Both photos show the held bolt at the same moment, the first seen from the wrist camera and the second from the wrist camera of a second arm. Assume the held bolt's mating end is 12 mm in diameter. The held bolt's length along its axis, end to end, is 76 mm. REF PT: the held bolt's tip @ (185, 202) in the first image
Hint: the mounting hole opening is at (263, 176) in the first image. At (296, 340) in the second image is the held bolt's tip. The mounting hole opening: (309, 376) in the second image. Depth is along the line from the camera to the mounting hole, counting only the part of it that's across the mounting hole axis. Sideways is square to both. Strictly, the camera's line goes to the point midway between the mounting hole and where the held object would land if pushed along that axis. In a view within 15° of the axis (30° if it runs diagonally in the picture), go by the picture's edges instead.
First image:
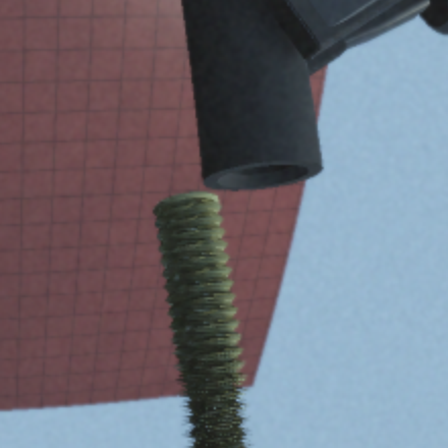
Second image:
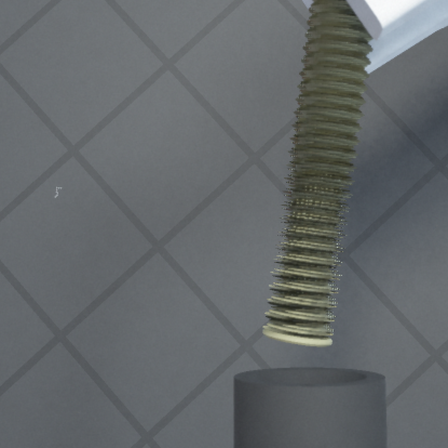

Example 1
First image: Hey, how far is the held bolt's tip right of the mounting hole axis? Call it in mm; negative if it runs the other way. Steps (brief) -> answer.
Leading end at (185, 202), mounting hole at (263, 176)
Gap along the axis ≈ 3.9 mm
Pushed straight in, it lands at (183, 180)
Its miss has a component of 79.6 px left
Scale that way ≈ 5.6 px/mm
Offset = 79.6 / 5.6 = 14.2 mm
Answer: -14.2
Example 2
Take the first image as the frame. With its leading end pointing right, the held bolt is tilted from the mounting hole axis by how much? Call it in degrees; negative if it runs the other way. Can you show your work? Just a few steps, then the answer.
Leading end at (185, 202)
30 mm back along its center line: (210, 375)
If it were straight, that would be at (195, 377)
The difference has a component of 16.2 px right
At about 6.01 px/mm, that's 16.2 / 6.01 = 2.7 mm
Its rear end leans asin(2.7 / 30) = 5° that way, so its leading end points left
Answer: -5
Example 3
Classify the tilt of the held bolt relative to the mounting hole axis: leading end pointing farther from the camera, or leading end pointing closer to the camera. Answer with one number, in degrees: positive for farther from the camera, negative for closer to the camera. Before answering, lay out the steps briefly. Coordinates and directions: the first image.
If it were straight, the held bolt would be seen about 79° from end-on
It's seen about 71° from end-on
Its rear end leans 79 - 71 = 8° closer to the camera, so its leading end points farther from the camera
Answer: 8
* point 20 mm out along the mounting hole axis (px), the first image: (273, 289)
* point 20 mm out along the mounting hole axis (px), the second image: (307, 238)
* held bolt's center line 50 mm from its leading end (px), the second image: (338, 43)
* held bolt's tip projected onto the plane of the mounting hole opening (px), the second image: (297, 364)
